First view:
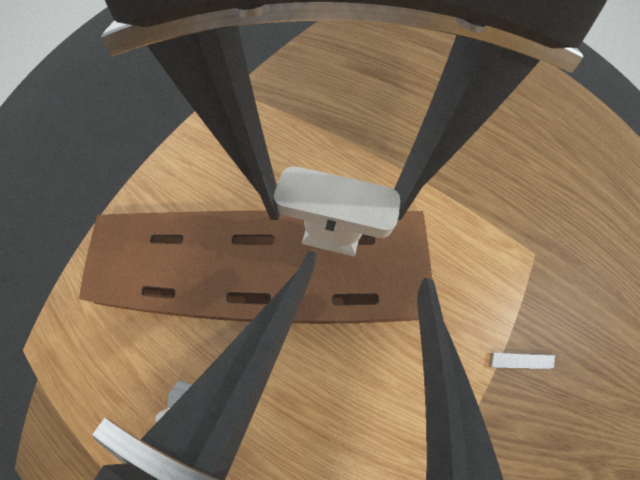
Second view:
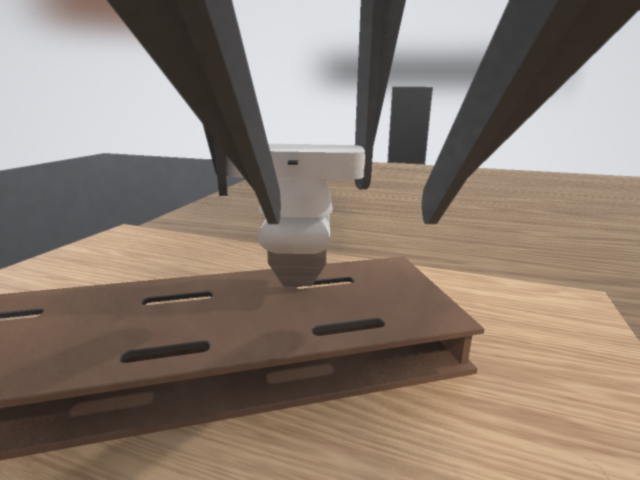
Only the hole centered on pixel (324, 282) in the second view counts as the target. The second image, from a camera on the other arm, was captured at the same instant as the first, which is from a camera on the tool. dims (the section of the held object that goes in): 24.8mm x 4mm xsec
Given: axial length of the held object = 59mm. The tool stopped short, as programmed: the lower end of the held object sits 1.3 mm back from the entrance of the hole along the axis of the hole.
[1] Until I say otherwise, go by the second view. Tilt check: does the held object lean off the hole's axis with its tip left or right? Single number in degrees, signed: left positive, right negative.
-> 0
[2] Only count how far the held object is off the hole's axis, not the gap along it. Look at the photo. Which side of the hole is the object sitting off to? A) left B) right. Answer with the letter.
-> A
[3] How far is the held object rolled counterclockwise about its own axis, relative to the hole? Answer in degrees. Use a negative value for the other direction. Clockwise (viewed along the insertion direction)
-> -14
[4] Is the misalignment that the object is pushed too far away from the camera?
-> No
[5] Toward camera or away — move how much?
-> 5.2 mm away from the camera.
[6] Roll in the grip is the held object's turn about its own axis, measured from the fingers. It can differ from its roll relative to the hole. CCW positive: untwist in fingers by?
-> +14°
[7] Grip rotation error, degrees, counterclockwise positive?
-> -14°
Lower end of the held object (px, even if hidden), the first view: (332, 243)
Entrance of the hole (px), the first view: (353, 239)
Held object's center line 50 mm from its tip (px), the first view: (336, 205)
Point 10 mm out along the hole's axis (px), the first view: (355, 233)
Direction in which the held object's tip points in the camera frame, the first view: [0.00, 0.36, 0.93]
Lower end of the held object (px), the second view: (297, 285)
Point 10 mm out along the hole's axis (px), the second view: (325, 262)
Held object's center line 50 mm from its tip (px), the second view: (295, 171)
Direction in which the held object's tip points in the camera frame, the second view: [-0.02, 0.93, 0.37]
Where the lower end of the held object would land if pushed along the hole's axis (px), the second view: (297, 288)
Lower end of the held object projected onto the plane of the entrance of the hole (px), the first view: (332, 243)
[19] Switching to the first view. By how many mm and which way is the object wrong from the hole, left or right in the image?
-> 12.0 mm left
